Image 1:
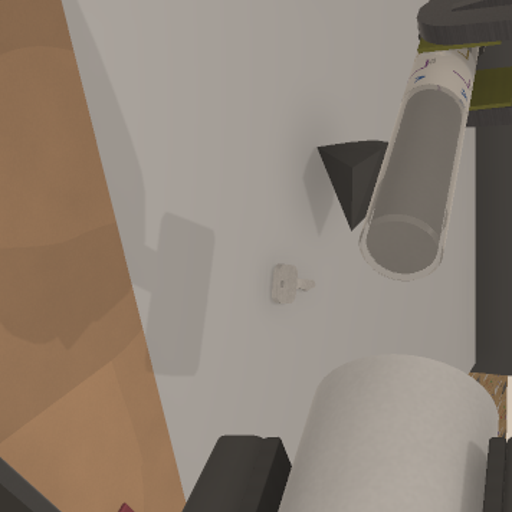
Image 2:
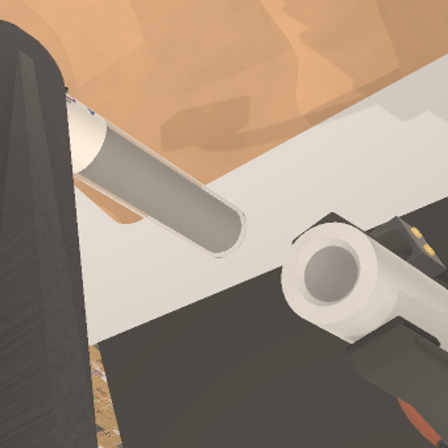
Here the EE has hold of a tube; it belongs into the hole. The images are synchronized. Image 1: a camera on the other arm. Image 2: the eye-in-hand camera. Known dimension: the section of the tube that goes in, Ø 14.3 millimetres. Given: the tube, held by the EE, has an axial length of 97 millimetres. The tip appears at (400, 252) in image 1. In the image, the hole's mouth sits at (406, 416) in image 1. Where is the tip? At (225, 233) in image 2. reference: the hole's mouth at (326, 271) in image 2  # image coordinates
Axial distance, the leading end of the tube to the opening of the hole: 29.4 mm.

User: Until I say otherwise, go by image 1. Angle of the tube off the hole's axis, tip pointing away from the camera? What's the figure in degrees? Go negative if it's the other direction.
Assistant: -2

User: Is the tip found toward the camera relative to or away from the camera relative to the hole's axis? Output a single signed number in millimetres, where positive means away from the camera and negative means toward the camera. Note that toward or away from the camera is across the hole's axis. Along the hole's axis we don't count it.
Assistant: -6

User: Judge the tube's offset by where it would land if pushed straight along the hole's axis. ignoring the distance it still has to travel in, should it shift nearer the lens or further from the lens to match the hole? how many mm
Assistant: further from the lens, 6 mm

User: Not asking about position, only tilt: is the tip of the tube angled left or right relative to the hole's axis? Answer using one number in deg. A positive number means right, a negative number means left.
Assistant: 0
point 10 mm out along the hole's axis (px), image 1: (416, 367)
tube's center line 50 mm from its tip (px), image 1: (434, 110)
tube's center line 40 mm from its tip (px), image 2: (110, 161)
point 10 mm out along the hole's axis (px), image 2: (303, 257)
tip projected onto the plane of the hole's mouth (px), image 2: (296, 273)
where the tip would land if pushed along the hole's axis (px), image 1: (368, 382)

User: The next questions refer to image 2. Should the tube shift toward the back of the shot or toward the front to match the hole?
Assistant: Toward the front

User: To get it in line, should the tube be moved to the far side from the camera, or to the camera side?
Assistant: To the camera side, 8 mm.
